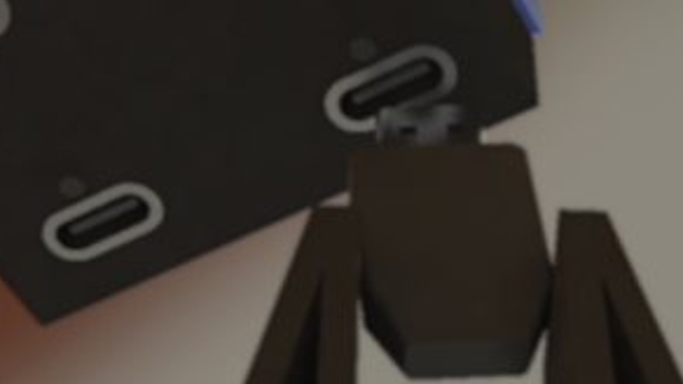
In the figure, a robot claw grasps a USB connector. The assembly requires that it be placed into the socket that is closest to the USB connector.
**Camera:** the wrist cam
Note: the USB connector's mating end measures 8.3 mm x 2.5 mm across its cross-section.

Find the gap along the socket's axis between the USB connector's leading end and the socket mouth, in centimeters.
0.15 cm

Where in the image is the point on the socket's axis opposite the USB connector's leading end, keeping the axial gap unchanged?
(390, 99)

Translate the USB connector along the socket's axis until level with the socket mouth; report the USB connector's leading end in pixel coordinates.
(426, 106)

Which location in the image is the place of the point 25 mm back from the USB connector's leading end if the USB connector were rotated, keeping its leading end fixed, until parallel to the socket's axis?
(429, 322)

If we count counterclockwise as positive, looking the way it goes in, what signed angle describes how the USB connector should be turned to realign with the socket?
30°

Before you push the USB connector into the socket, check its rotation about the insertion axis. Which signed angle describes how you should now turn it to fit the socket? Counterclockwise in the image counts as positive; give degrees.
+30°

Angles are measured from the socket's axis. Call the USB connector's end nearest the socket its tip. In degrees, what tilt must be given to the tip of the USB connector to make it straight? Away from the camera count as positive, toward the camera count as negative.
+2°

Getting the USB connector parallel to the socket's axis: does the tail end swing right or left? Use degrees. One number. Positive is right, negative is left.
-5

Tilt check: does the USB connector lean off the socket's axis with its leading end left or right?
Left

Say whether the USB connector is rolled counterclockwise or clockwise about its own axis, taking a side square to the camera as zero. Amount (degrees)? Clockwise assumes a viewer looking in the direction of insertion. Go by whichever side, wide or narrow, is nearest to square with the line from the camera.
Clockwise, 10°

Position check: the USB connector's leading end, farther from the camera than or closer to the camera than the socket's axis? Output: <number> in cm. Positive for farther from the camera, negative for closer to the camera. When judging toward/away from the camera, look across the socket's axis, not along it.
0.17

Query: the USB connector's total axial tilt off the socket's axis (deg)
6°
